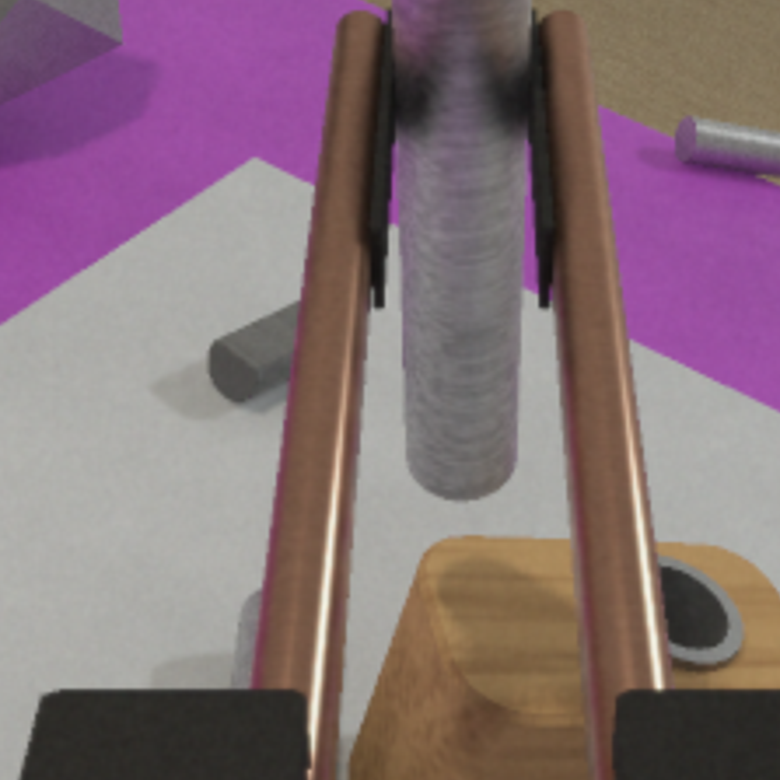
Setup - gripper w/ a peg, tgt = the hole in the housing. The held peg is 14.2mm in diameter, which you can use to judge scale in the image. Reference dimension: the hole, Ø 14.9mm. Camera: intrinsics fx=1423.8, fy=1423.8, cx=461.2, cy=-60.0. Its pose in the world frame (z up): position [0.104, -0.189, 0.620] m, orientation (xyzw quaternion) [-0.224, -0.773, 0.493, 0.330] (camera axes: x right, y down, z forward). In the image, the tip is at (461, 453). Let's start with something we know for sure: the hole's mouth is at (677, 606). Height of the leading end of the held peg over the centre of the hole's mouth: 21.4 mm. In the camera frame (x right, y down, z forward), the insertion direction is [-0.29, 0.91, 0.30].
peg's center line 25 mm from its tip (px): (461, 313)
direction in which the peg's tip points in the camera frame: [0.00, 0.85, 0.52]
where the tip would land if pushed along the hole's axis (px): (414, 584)
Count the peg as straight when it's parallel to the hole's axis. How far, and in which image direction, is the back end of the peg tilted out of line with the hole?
11° to the left
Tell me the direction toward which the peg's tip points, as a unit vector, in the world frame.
[-0.36, 0.03, -0.93]
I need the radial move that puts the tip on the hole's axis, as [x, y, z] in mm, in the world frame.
[-32.6, 20.9, 0.0]
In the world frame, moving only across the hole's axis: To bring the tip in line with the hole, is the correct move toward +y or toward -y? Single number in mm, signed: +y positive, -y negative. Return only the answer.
20.9
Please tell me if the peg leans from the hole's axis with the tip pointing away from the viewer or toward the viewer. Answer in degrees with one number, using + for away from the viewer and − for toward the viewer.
19
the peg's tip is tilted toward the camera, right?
no
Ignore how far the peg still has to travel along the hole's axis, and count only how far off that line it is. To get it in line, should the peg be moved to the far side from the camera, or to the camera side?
To the far side from the camera, 19.8 mm.
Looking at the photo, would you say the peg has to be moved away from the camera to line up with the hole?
Yes
